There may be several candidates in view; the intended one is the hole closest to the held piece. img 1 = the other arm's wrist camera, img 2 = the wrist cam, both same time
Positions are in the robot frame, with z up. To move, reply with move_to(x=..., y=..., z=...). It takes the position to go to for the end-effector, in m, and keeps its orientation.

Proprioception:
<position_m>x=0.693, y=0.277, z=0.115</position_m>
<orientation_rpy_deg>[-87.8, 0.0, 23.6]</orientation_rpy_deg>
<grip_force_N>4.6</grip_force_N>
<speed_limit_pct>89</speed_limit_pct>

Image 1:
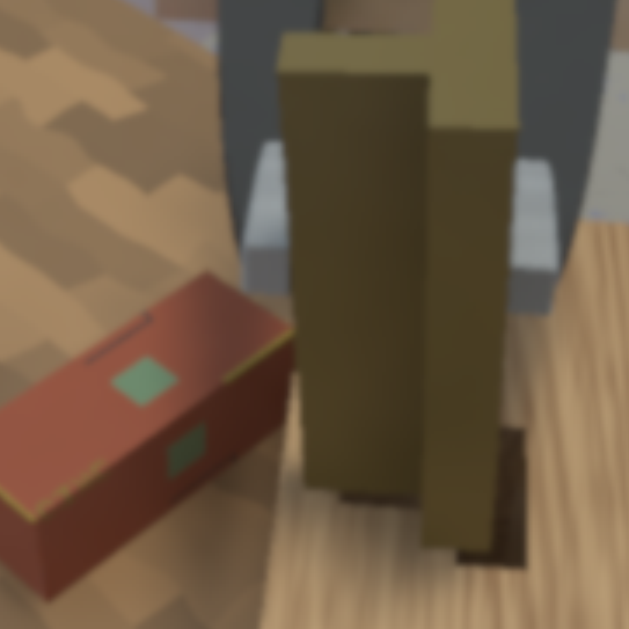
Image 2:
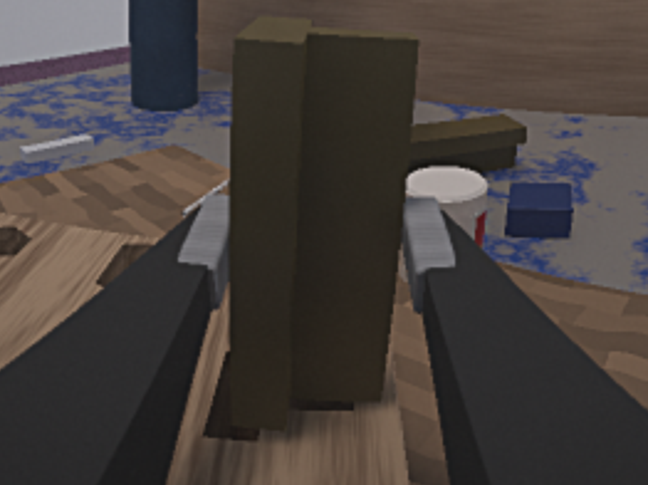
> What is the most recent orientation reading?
[-87.8, 0.0, 23.6]
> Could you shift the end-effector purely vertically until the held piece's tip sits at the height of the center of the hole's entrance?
move_to(x=0.693, y=0.277, z=0.111)
